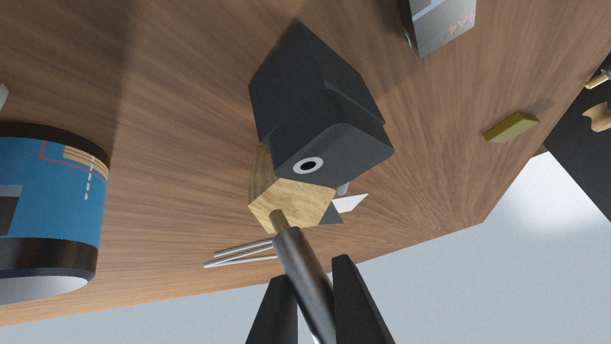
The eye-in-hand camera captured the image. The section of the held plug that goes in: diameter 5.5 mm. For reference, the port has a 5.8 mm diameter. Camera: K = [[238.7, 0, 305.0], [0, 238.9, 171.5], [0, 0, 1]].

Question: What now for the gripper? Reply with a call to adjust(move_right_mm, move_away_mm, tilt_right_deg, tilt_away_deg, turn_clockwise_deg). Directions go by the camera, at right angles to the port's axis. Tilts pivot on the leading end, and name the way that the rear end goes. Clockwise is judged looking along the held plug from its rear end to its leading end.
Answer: adjust(15.4, -10.1, -14, 16, 0)

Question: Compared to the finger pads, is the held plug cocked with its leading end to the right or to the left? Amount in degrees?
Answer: Left, 19 degrees

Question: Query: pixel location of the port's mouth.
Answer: [308, 165]

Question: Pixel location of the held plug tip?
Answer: [274, 212]

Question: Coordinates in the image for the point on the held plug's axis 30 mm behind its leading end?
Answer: [314, 291]

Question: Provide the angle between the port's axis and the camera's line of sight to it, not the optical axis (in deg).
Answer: 62 degrees

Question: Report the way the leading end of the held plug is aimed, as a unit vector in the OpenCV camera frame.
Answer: [-0.45, -0.63, 0.64]

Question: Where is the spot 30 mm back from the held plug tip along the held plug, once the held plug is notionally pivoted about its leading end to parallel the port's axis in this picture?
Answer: [293, 305]

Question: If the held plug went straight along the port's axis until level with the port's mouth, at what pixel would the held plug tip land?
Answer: [269, 188]
